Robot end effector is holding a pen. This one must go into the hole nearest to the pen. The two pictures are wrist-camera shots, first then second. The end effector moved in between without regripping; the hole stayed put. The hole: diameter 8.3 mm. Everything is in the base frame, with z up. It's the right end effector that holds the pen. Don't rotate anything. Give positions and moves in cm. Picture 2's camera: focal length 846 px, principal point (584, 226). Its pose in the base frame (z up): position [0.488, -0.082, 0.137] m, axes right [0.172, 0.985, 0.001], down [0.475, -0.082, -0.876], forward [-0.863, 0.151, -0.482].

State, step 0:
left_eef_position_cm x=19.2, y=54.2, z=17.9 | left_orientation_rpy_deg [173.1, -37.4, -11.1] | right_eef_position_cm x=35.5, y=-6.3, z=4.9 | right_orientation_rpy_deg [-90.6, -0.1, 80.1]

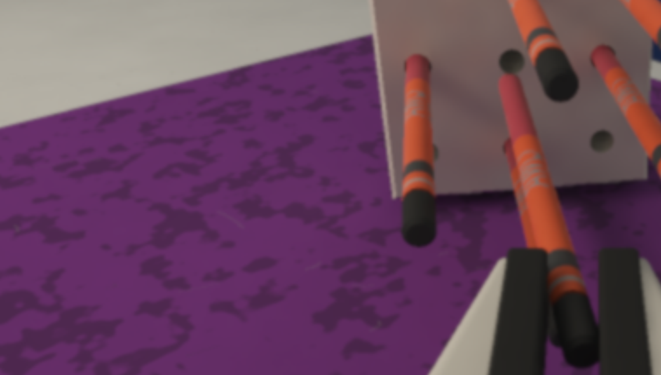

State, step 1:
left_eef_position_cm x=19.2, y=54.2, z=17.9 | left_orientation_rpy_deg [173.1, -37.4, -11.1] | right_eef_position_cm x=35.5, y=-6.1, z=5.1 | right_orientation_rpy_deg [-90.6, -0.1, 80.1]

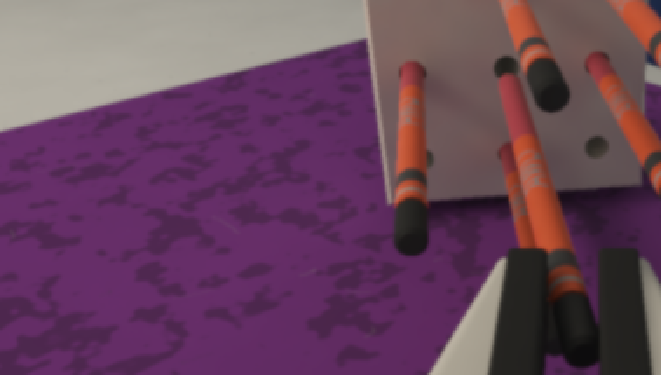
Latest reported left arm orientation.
[173.1, -37.4, -11.1]
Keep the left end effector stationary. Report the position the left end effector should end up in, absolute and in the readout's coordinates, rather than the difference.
x=19.2, y=54.2, z=17.9
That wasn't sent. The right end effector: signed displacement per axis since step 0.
x=0.0, y=0.2, z=0.2
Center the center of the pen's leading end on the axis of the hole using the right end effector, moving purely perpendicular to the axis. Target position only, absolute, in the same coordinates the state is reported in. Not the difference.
x=35.5, y=-6.1, z=5.1
